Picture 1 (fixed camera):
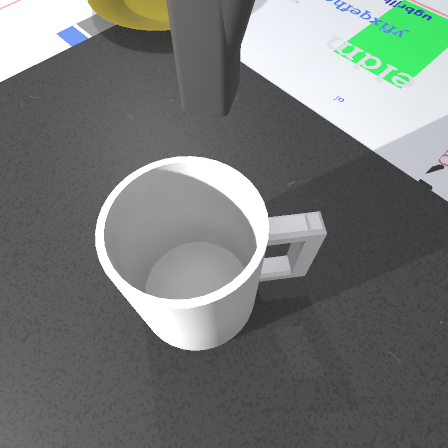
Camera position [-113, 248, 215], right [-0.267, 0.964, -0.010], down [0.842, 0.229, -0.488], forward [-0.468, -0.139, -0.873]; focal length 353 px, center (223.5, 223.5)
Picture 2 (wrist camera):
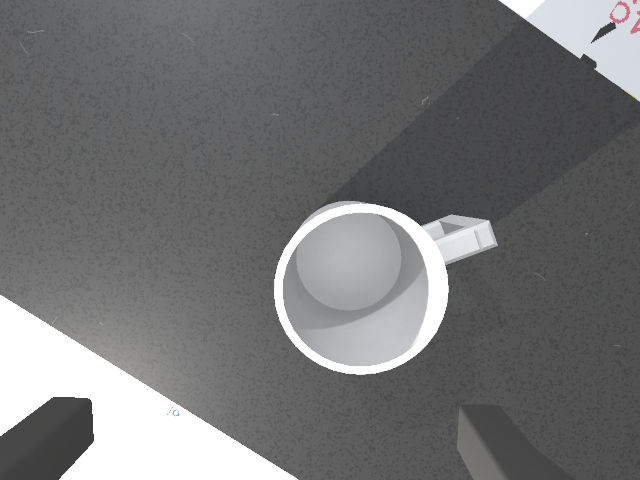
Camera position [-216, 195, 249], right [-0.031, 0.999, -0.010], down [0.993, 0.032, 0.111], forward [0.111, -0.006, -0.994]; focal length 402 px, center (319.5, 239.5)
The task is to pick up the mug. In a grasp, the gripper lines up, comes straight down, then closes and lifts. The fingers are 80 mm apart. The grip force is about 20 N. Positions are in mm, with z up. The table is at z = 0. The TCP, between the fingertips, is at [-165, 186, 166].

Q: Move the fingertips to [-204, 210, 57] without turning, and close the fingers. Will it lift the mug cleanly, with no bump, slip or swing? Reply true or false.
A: false

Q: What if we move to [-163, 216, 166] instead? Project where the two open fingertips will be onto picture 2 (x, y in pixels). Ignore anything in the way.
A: [230, 433] and [594, 440]

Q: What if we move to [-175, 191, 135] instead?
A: [170, 330] and [443, 335]

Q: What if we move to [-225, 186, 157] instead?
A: [108, 151] and [462, 155]

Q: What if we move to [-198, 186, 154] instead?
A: [117, 267] and [450, 272]

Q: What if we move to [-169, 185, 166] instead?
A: [91, 407] and [456, 413]

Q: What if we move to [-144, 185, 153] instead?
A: [126, 468] and [434, 474]

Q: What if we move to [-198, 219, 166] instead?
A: [249, 279] and [630, 285]
